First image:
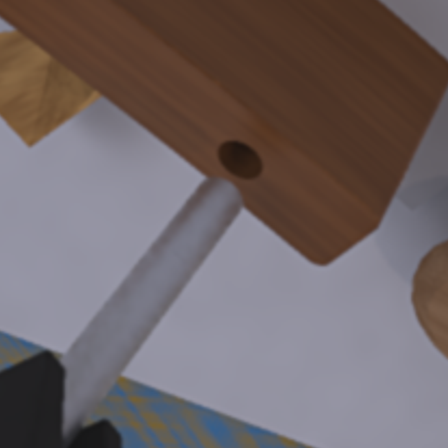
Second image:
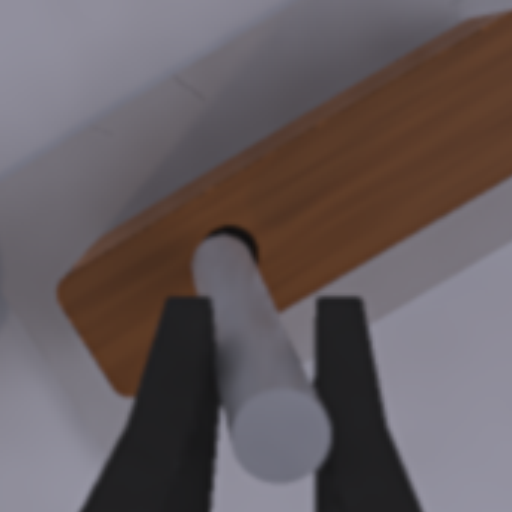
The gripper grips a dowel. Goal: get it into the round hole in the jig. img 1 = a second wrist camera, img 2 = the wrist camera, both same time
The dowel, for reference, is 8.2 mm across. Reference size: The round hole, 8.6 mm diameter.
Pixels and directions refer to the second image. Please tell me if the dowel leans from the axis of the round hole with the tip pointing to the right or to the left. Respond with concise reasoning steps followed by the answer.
Tip at x=222, y=265
50 mm back along its center line: x=251, y=350
If it were straight, that would be at x=209, y=334
The difference has a component of 41.2 px to the right
At about 9.78 px/mm, that's 41.2 / 9.78 = 4.2 mm
Its back end leans asin(4.2 / 50) = 5° that way, so its tip points to the left
=> left
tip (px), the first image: x=220, y=197
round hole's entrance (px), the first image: x=240, y=160
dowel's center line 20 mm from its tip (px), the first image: x=165, y=269
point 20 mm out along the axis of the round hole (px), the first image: x=188, y=235
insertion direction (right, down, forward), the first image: [0.49, -0.73, 0.47]
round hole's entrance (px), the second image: x=229, y=254
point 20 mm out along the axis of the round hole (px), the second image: x=226, y=275
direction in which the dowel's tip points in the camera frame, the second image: [-0.15, -0.20, 0.97]
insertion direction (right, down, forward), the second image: [-0.06, -0.17, 0.98]
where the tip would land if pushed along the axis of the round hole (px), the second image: x=223, y=256
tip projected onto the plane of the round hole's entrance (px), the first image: x=243, y=163
